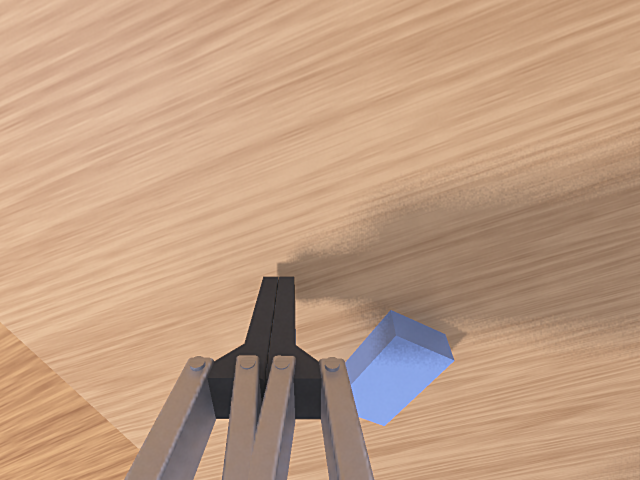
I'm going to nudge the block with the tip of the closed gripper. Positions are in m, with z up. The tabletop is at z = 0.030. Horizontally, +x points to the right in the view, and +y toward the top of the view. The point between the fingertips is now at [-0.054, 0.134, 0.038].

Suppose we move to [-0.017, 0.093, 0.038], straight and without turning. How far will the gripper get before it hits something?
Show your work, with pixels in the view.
Path of the gripper's tip: [279, 295] to [365, 363]
Height above the table: 0.008 m to 0.008 m
After 0.040 m, a finger hits the block at [360, 374].
Answer: About 0.040 m

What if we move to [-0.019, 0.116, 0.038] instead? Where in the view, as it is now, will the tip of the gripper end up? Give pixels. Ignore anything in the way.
[363, 327]

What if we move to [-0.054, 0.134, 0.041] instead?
[280, 299]
